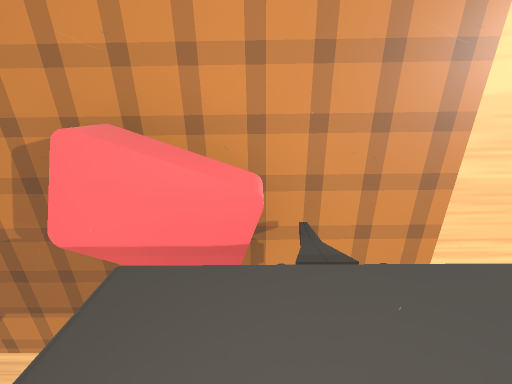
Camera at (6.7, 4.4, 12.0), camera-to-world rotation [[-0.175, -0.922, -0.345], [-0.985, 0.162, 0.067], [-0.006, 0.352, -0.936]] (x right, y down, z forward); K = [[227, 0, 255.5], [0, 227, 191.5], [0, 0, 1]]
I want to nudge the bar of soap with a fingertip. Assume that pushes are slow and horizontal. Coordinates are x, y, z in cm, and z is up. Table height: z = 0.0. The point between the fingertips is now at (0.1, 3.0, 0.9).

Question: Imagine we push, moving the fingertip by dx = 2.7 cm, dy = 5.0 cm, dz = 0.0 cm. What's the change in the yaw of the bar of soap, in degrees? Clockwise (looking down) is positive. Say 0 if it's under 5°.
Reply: -12

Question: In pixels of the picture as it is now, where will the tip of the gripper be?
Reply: (202, 195)

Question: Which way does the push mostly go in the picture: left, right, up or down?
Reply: left

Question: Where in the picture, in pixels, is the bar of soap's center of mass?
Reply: (164, 208)

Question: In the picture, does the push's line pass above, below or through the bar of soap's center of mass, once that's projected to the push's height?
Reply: Above it

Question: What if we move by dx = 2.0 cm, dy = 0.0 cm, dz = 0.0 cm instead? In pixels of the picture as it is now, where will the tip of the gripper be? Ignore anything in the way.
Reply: (298, 191)

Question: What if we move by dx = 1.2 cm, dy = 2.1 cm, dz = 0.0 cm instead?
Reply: (262, 211)

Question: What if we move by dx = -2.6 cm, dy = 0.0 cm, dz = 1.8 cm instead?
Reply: (314, 285)
